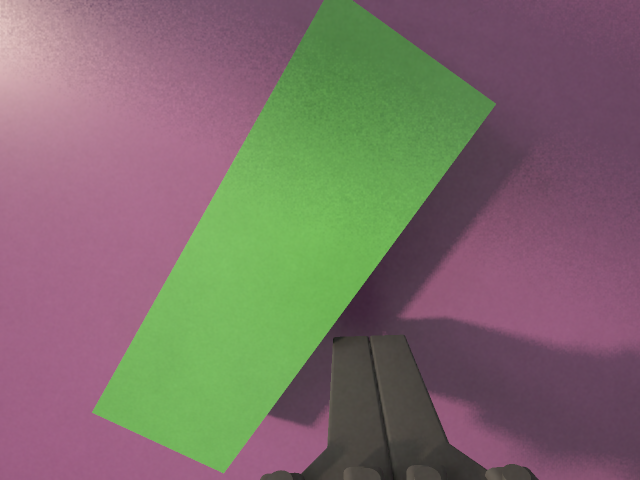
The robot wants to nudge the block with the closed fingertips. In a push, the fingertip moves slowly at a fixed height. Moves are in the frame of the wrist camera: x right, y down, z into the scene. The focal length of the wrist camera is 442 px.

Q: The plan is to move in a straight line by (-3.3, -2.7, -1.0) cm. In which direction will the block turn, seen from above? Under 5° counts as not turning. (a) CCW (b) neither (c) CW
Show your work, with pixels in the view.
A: The push goes from (369, 371) to (250, 280).
In the view, it goes mostly left.
The center of mass is at (272, 257). Projected to the push's height, it's at (270, 265).
The push's line passes below the center of mass.
Pushing left, below the center of mass, turns it clockwise.
Answer: c

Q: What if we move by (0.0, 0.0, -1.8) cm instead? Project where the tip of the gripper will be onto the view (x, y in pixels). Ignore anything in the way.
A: (377, 393)
